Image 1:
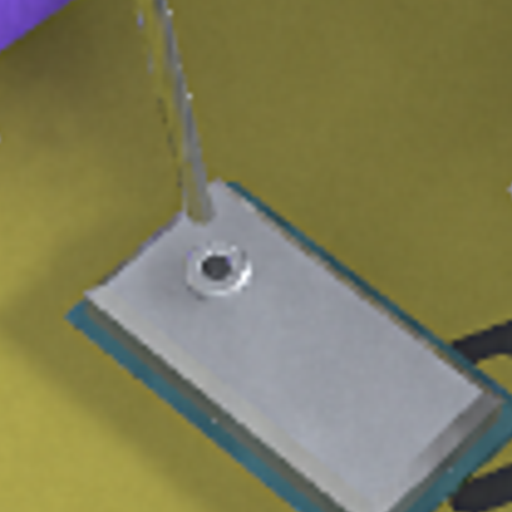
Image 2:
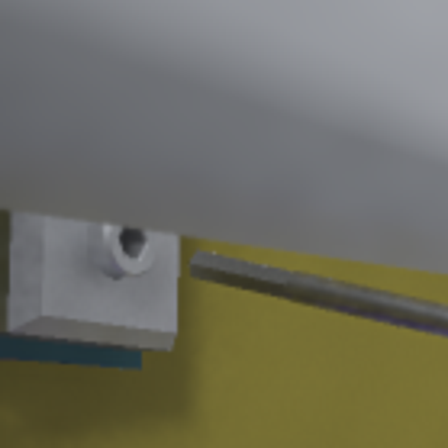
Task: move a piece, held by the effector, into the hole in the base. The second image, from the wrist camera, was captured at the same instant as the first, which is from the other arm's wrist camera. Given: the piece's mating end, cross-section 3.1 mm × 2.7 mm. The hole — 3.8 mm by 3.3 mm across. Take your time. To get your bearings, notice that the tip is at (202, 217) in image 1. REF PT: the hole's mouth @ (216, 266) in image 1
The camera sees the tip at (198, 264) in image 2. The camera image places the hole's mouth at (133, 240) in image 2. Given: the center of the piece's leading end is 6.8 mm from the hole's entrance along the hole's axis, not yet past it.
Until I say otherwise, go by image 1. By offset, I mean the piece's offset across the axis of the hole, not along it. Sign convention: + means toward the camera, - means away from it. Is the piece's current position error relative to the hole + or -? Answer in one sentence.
The error is -.

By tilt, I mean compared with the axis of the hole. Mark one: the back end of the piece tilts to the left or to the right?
left

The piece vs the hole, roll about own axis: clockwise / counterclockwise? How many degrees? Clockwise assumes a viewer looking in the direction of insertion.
Unclear from this view: somewhere between 4° clockwise and 26° counterclockwise. I'd look again from closer, or from another side.

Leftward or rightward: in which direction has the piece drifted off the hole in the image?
Leftward

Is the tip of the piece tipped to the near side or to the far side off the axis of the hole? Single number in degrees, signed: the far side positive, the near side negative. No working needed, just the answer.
-9

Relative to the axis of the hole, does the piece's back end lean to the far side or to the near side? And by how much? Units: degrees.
9° to the far side

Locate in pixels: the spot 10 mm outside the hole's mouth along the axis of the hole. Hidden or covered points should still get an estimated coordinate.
(215, 214)

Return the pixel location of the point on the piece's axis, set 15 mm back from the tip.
(177, 117)

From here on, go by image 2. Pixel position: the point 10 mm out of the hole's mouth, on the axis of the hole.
(232, 240)

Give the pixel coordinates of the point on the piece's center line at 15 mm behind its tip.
(343, 297)

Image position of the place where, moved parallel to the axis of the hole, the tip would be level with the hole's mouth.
(130, 264)

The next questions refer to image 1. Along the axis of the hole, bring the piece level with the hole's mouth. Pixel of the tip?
(203, 252)

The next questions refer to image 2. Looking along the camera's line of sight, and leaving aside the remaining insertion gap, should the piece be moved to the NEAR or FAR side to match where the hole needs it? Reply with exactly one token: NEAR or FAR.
FAR

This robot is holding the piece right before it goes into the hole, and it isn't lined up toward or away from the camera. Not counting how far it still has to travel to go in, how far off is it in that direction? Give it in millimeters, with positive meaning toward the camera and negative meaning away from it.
+0.7 mm
